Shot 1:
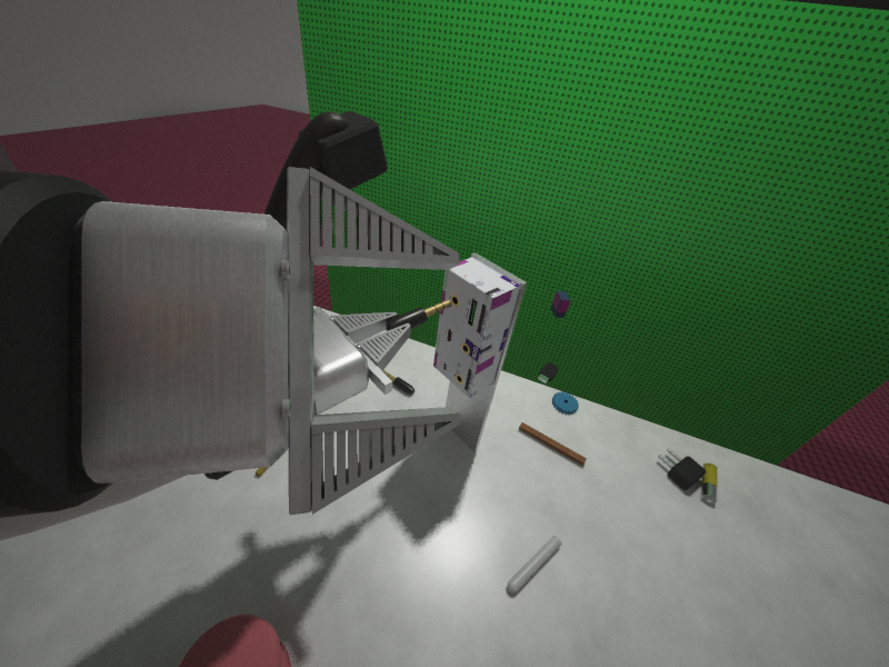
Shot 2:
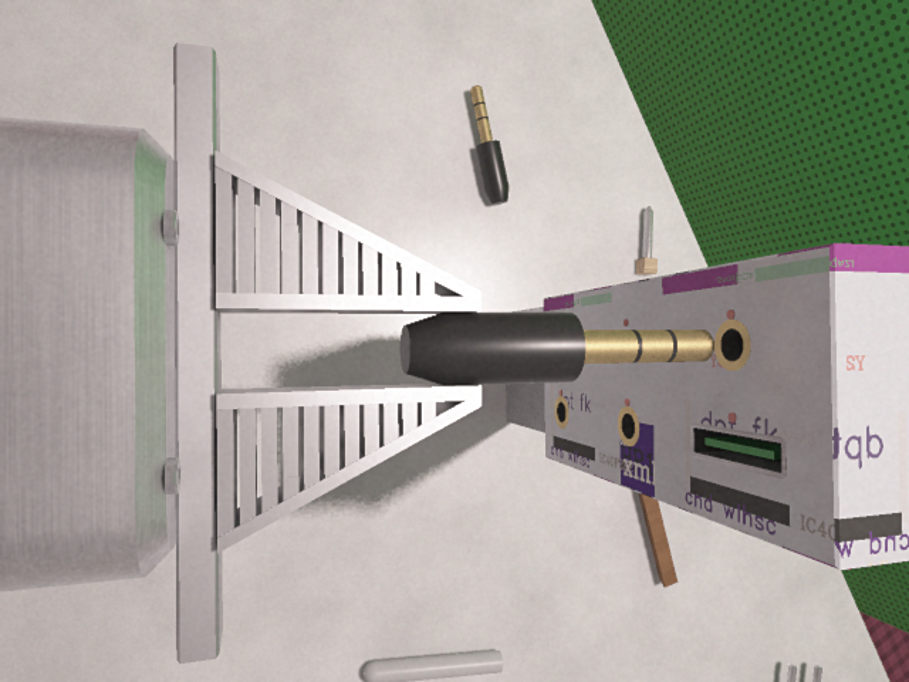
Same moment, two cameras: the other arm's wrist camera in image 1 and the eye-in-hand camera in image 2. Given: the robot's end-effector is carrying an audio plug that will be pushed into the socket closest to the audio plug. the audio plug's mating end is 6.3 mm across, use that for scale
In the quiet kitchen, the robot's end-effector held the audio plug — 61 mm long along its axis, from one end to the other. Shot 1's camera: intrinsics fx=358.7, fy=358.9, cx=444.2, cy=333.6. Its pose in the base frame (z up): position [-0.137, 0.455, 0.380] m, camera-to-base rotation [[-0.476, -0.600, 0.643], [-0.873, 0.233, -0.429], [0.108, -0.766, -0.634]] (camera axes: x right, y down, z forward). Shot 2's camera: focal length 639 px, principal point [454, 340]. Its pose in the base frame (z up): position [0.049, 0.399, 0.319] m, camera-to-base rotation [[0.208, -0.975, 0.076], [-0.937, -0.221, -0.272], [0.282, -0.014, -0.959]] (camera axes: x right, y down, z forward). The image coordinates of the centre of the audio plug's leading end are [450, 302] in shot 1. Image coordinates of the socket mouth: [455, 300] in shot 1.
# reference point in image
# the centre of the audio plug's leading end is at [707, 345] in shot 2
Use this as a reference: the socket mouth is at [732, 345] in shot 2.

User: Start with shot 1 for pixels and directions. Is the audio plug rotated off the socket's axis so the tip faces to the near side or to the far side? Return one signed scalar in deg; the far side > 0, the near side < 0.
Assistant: 0
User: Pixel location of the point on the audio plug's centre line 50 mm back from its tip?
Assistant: [401, 323]
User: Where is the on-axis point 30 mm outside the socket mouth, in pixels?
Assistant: [427, 312]
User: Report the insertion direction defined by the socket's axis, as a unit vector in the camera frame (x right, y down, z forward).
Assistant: [0.74, -0.36, 0.57]
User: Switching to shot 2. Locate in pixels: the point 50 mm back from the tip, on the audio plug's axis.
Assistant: [465, 348]
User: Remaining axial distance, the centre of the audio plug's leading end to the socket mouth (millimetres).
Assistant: 5.8 mm
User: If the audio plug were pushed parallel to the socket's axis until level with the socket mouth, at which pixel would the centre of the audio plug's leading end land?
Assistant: [731, 345]
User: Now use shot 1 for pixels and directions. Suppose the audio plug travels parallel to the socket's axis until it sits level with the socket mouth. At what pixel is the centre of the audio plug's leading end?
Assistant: [455, 300]
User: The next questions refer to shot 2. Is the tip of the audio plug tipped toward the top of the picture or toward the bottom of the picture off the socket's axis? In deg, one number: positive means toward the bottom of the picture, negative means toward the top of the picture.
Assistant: 0
